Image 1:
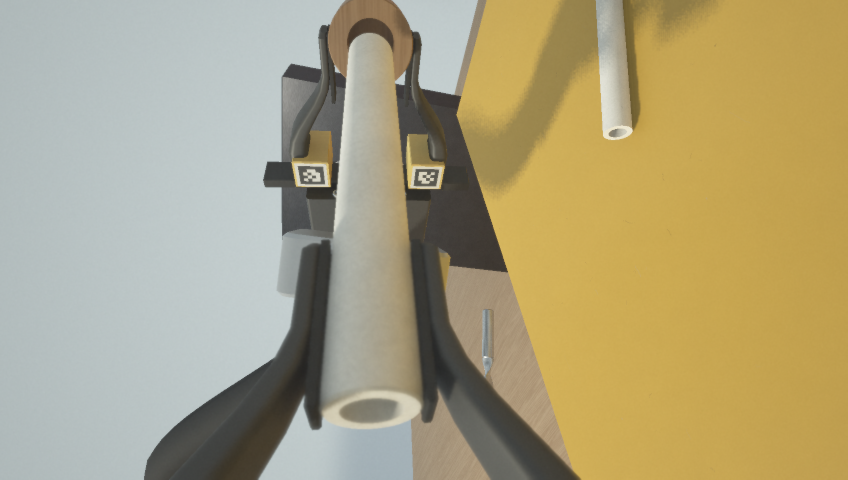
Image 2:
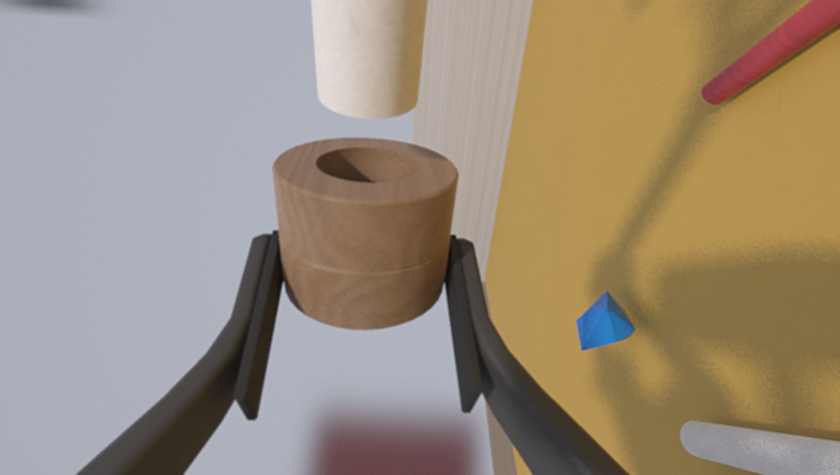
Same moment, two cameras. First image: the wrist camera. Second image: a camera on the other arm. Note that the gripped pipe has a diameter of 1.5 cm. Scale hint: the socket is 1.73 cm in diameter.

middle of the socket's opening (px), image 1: [371, 44]
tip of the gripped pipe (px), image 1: [370, 55]
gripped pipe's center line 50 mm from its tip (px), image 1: [371, 136]
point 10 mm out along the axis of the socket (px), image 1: [371, 49]
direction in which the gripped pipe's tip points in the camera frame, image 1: [-0.09, -0.73, 0.68]
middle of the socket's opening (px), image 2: [368, 163]
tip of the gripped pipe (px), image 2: [368, 95]
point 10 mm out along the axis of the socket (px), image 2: [369, 102]
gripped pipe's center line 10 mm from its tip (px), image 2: [369, 24]
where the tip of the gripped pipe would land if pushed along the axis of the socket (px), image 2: [367, 166]
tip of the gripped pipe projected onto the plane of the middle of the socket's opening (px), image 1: [370, 49]
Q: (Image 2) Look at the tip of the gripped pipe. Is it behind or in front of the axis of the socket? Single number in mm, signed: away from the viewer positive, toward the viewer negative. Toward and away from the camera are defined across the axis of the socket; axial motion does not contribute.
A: -1.7
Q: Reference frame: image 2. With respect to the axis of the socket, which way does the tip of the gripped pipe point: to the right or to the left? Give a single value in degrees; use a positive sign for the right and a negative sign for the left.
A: 0
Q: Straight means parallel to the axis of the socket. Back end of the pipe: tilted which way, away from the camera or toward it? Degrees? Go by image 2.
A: Toward the camera, 13°
